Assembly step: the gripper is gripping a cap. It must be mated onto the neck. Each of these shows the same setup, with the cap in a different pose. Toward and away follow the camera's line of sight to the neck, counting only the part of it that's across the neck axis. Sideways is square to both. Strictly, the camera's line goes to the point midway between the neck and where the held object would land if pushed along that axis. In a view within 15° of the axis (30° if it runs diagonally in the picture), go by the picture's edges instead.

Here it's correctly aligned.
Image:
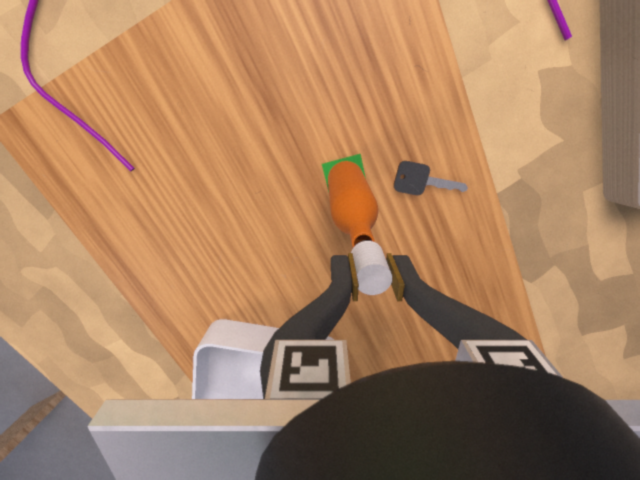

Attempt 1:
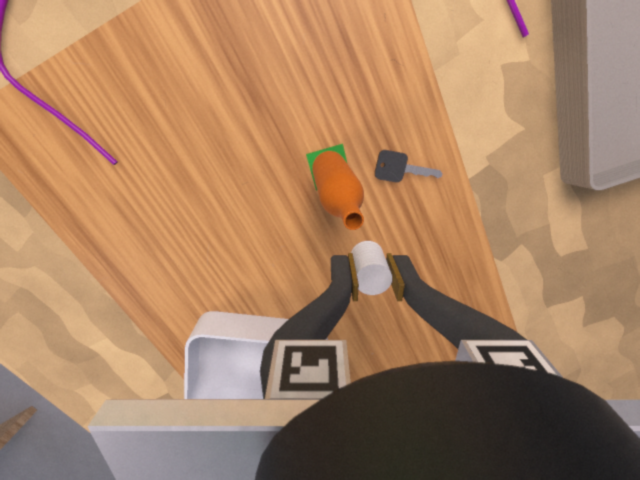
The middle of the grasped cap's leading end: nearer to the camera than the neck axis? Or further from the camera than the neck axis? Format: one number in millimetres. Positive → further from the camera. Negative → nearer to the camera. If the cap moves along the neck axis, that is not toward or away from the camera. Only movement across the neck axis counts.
4.5

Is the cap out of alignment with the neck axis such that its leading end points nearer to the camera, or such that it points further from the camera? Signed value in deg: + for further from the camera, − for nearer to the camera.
2

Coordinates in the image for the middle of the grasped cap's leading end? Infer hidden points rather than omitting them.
[366, 254]

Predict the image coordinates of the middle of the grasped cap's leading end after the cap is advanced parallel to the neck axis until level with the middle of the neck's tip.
[355, 229]

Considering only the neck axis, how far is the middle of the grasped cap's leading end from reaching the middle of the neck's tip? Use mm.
26.8 mm

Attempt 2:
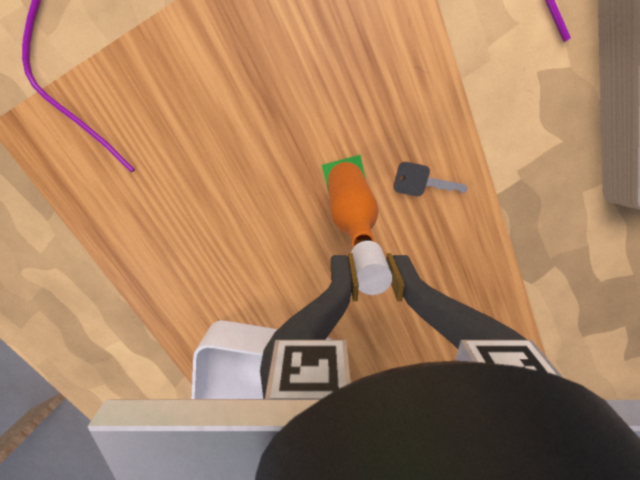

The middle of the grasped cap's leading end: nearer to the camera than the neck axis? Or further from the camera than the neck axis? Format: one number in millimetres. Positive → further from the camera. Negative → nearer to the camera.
0.2

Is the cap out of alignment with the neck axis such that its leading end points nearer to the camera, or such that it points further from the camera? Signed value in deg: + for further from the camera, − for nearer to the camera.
0

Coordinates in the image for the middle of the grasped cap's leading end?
[366, 254]

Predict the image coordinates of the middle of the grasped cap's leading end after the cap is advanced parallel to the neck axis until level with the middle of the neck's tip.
[363, 243]

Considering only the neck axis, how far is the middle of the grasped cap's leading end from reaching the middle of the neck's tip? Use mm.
11.2 mm

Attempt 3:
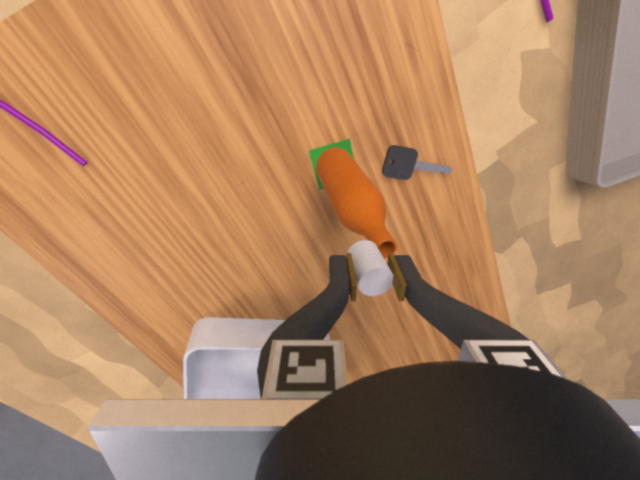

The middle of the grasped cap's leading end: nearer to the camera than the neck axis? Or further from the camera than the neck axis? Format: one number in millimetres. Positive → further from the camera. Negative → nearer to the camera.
-8.5

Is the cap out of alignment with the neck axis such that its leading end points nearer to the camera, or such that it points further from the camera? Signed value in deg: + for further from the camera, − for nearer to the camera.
1

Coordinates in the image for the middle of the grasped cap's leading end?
[362, 253]

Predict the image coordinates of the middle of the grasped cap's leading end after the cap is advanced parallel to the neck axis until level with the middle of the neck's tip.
[359, 247]

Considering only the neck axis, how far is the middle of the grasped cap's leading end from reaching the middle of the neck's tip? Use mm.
4.6 mm

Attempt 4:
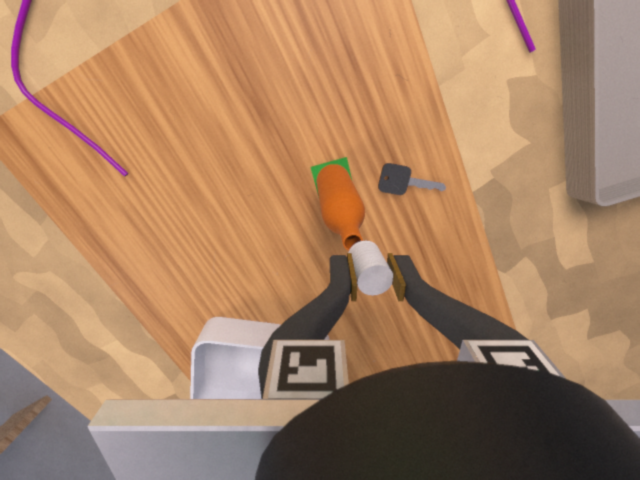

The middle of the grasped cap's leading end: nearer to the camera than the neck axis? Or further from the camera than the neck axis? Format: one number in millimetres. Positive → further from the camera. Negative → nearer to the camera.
-7.0

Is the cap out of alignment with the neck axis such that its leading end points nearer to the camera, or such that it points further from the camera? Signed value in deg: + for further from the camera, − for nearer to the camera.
-2

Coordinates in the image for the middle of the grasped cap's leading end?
[363, 254]

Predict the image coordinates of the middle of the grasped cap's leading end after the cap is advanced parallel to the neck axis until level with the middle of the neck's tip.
[354, 229]

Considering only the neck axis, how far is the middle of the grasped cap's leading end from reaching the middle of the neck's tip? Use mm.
25.3 mm
